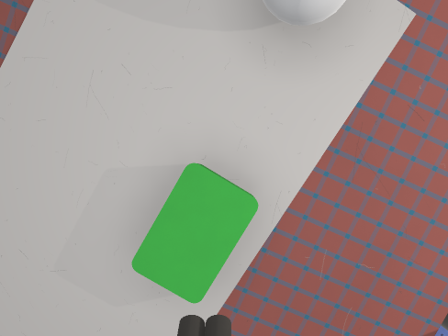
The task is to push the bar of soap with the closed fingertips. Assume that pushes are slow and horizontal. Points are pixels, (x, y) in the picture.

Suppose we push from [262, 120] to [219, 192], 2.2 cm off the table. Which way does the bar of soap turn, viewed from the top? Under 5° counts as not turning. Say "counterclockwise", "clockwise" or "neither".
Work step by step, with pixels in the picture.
In the picture, it goes mostly down.
The center of mass is at [196, 231].
The push's line passes through the center of mass.
Pushing down, through the center of mass, slides it with almost no turn.
Answer: neither
